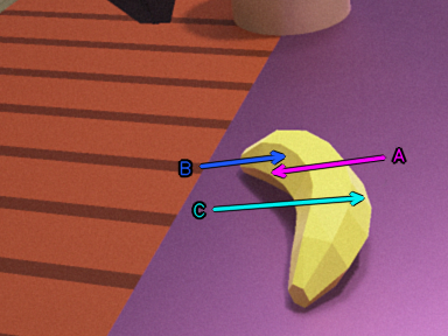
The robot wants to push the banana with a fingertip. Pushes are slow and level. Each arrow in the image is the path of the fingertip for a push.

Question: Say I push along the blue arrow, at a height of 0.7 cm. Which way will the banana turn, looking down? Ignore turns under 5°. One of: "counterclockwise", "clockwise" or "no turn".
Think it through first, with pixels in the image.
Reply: The push goes from (201, 166) to (282, 156).
In the image, it goes mostly right.
The center of mass is at (314, 196). Projected to the push's height, it's at (315, 208).
The push's line passes above the center of mass.
Pushing right, above the center of mass, turns it clockwise.
Answer: clockwise
